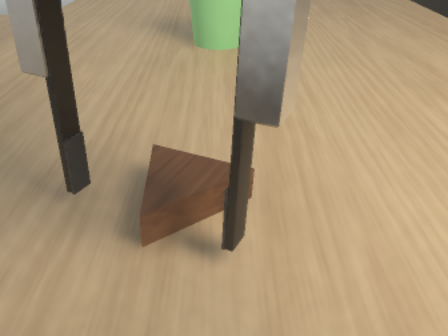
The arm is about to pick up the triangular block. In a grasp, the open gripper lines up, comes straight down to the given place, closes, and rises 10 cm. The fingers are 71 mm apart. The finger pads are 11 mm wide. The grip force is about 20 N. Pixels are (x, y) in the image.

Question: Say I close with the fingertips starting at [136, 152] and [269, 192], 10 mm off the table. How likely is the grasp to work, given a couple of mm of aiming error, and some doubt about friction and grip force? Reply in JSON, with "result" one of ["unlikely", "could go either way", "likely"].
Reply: {"result": "likely"}
